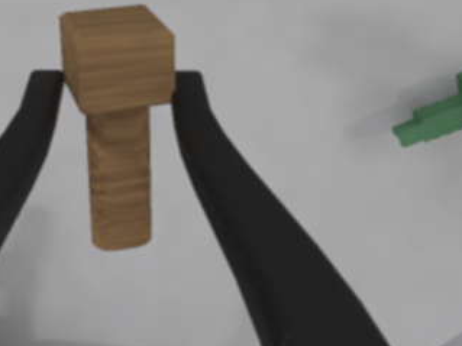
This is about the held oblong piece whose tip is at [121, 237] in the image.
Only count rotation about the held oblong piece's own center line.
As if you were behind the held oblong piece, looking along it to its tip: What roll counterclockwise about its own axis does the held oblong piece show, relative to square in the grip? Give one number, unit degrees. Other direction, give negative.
15
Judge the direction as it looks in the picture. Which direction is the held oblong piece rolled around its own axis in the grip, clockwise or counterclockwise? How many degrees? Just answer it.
counterclockwise, 15°
